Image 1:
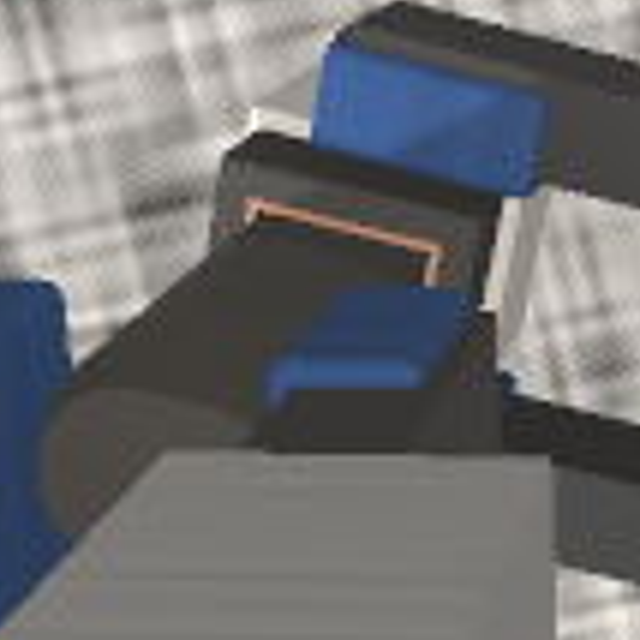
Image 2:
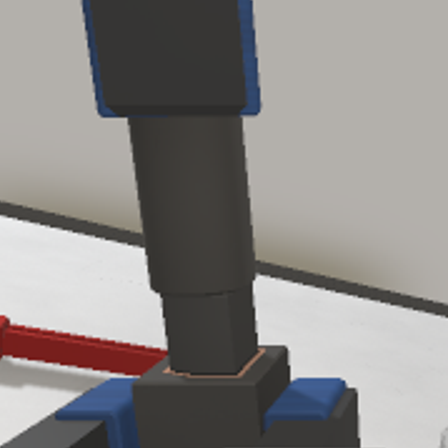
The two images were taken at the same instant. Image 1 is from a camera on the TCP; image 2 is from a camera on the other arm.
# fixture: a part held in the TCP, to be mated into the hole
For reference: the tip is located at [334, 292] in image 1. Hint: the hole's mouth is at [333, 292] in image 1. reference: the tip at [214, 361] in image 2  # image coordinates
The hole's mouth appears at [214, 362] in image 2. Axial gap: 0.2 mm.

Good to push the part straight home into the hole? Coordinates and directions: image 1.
Yes. It's lined up and straight, so guide it straight in.
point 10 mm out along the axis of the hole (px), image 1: [306, 321]
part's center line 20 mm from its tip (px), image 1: [278, 354]
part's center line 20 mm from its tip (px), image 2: [200, 241]
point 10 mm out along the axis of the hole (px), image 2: [207, 303]
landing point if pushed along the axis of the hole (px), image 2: [214, 362]
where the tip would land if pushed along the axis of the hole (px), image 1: [334, 292]
